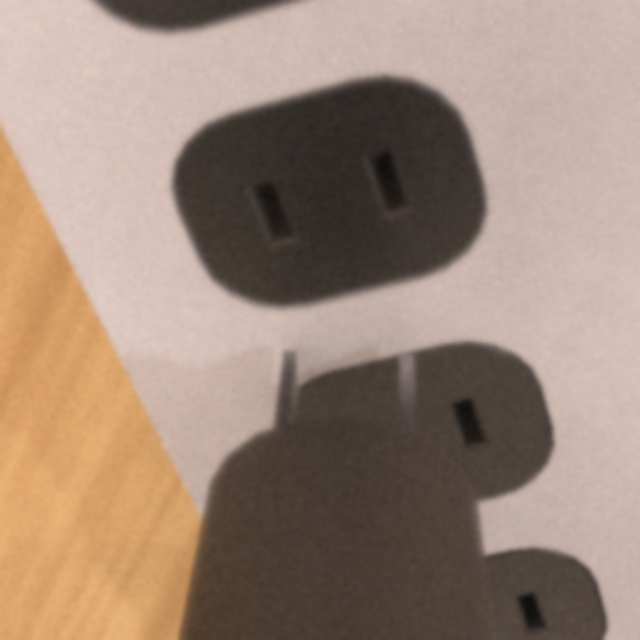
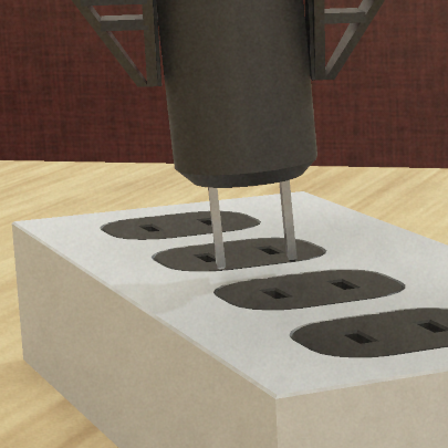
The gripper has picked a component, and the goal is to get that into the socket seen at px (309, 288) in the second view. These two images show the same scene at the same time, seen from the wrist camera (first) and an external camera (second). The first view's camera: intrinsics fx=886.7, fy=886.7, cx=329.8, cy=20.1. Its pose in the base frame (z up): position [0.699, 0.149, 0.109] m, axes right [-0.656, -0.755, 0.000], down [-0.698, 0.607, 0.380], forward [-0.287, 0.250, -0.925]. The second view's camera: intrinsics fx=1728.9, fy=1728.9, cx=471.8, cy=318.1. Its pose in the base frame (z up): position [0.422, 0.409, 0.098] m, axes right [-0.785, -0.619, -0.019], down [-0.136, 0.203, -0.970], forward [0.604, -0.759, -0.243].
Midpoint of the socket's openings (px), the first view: [416, 436]
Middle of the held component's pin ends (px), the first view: [348, 372]
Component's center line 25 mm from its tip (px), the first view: [339, 593]
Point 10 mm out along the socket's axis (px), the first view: [424, 511]
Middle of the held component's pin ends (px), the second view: [256, 261]
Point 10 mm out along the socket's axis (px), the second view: [307, 232]
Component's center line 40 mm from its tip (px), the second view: [233, 38]
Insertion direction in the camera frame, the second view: [0.02, 0.97, 0.24]
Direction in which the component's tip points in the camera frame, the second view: [0.07, 0.96, 0.26]
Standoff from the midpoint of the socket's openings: 2.7 mm
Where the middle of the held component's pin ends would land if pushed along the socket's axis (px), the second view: [257, 276]
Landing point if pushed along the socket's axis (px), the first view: [347, 354]
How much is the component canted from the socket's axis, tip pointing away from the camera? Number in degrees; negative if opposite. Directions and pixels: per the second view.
1
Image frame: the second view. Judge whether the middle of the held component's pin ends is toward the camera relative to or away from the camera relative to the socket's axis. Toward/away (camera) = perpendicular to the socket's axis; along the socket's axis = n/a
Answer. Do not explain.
Away
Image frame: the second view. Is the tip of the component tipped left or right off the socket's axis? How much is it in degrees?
Right, 3°
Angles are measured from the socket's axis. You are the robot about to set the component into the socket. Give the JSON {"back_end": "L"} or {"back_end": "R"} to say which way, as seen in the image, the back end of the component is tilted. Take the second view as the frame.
{"back_end": "L"}
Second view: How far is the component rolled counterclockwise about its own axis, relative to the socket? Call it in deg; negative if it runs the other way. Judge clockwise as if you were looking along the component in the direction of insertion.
-17
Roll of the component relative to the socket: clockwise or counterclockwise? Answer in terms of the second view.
Clockwise
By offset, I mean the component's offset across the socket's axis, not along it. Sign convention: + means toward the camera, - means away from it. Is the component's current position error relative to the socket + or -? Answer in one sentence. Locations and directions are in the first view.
The error is +.
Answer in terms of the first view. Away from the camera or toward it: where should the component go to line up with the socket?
Away from it
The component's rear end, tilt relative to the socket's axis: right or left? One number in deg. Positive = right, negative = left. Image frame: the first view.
-3
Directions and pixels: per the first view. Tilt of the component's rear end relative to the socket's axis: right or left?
Left
